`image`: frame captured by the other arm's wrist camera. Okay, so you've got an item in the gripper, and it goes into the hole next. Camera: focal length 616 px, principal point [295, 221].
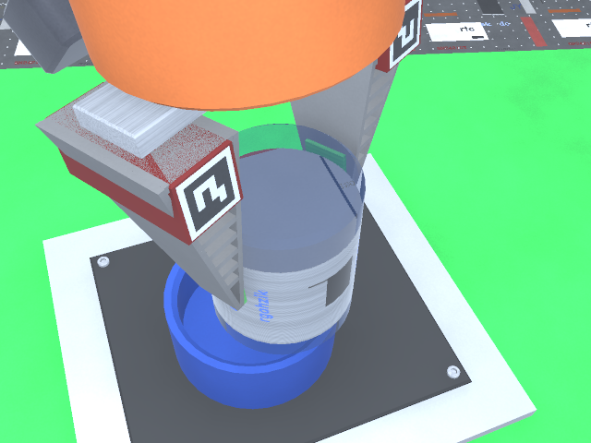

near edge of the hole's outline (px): [252, 360]
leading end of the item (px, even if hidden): [282, 295]
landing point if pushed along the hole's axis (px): [282, 299]
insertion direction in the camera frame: [-0.03, 0.63, 0.78]
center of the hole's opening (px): [252, 291]
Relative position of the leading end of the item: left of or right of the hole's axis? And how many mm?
11.0 mm right
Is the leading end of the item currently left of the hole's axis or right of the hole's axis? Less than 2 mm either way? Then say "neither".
right
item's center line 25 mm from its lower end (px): [281, 254]
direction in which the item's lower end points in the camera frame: [0.00, 0.64, 0.77]
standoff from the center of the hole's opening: 2.6 mm
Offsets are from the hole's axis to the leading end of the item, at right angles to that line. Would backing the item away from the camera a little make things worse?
No
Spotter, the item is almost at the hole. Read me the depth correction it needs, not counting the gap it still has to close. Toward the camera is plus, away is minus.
-3.4 mm
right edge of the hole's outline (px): [327, 290]
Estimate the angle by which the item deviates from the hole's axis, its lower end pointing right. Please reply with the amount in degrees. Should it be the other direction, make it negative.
+1.4
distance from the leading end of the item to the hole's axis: 11.5 mm
